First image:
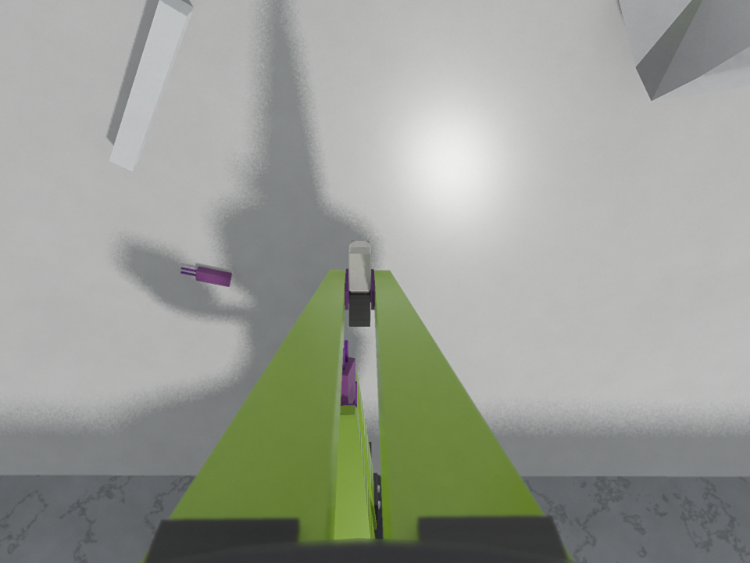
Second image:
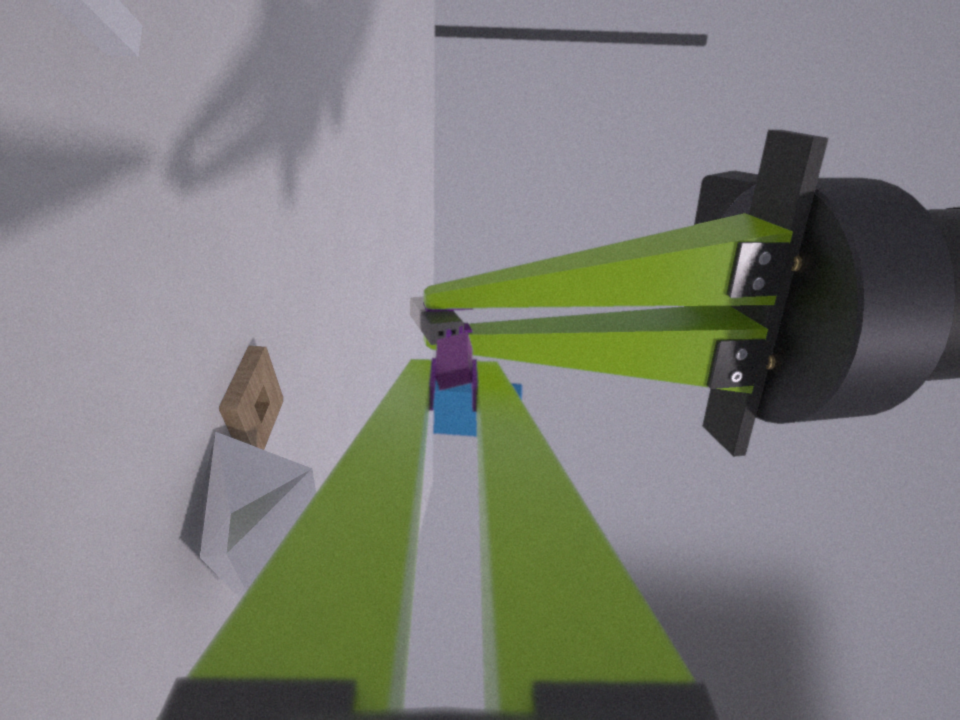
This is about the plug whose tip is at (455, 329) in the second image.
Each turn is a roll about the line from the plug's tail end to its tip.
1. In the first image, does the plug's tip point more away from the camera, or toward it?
Toward

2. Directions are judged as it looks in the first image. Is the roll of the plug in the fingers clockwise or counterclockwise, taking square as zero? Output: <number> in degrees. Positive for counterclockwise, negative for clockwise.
-17

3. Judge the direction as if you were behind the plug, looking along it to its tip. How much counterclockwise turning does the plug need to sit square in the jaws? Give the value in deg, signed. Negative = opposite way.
-17

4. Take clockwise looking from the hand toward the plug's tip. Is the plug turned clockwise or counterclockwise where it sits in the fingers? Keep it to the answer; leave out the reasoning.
Counterclockwise
